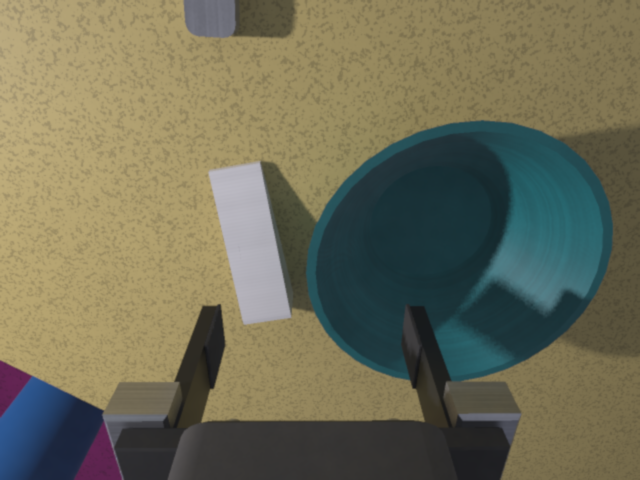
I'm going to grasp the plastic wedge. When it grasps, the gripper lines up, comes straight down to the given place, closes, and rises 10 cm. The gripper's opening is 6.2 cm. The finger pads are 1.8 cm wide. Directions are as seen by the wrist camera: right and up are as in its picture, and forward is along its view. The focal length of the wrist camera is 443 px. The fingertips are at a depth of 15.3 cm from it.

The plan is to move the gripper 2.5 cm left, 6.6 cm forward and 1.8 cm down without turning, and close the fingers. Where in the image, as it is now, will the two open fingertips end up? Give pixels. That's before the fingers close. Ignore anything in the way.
[201, 335] and [327, 335]

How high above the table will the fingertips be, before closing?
1.3 cm

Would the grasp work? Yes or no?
No
